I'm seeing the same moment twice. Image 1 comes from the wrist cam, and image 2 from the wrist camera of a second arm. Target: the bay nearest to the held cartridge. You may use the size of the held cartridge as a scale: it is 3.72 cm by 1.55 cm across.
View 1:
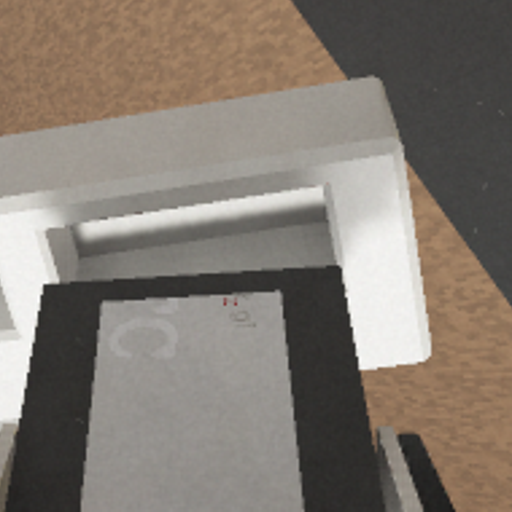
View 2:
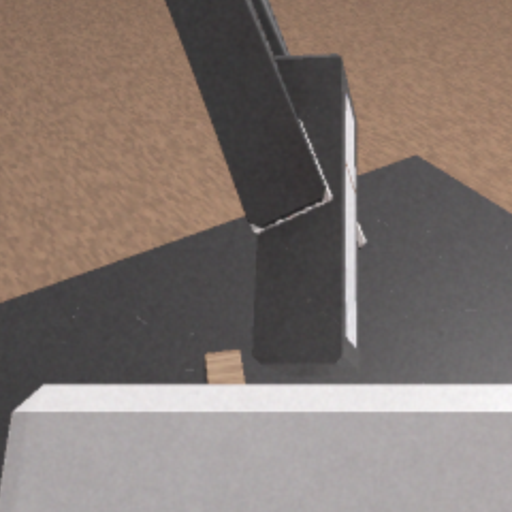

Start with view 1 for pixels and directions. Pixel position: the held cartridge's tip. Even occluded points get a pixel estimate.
[196, 314]
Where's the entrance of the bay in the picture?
[193, 260]
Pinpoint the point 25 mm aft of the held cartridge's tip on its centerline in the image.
[197, 491]
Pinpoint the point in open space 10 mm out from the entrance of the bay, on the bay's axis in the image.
[194, 316]
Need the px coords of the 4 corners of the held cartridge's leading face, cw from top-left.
[55, 283], [330, 266], [334, 344], [69, 360]
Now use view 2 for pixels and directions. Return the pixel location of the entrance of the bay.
[310, 428]
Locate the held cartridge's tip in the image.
[310, 371]
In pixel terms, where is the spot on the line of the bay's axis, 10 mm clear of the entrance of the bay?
[310, 369]
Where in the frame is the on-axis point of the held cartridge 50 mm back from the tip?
[314, 120]
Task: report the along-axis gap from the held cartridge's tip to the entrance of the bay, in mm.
10 mm
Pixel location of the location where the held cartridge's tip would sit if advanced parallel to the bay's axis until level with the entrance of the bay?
[309, 428]
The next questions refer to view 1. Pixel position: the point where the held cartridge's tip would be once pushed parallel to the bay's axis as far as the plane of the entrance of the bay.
[195, 260]
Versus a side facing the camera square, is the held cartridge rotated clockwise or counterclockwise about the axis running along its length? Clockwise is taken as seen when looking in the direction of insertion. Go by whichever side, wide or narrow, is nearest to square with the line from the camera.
Counterclockwise
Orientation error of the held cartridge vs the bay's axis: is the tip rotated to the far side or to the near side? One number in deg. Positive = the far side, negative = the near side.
-0.1
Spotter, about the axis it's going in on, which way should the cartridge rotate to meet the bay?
Counterclockwise
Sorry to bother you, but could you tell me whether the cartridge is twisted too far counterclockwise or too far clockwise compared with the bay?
Clockwise
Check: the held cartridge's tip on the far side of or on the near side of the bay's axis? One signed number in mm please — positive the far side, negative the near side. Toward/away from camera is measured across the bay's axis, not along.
0
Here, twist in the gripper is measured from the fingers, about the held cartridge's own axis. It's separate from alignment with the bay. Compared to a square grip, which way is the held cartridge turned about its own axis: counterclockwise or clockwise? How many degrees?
Counterclockwise, 4.9 deg
